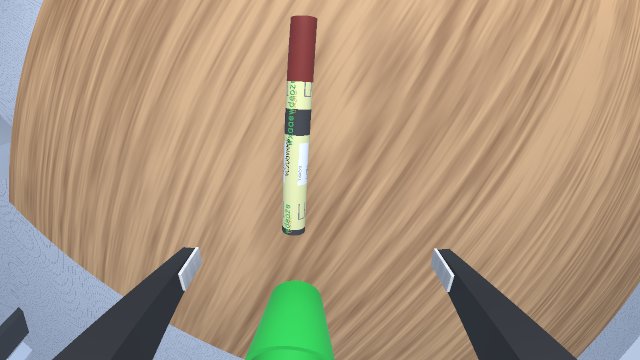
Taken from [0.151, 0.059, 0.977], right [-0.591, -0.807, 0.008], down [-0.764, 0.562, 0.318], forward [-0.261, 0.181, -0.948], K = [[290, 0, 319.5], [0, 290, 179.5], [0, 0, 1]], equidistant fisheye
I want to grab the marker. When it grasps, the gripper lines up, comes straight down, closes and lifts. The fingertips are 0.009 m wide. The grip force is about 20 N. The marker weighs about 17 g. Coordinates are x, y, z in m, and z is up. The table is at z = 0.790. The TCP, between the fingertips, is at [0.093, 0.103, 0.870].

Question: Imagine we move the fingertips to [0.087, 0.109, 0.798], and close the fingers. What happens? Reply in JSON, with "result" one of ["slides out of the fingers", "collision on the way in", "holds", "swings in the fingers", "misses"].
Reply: {"result": "holds"}
